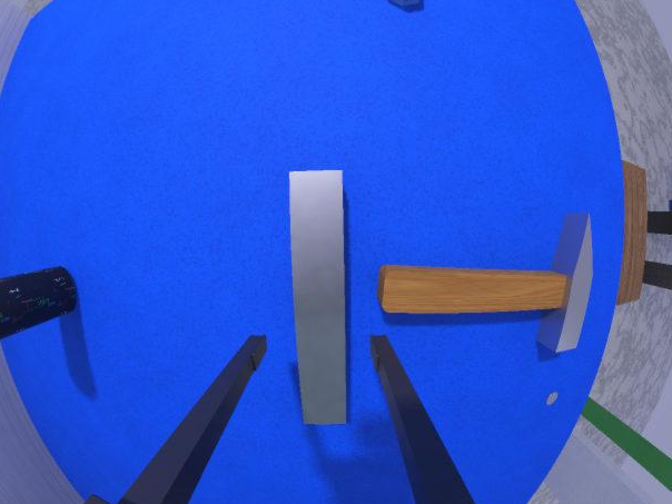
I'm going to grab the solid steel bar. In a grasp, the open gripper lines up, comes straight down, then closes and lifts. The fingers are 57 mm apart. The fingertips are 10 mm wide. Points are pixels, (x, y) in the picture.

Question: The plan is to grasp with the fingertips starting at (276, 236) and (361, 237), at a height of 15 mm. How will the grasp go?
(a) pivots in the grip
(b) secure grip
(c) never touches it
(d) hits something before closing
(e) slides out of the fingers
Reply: a
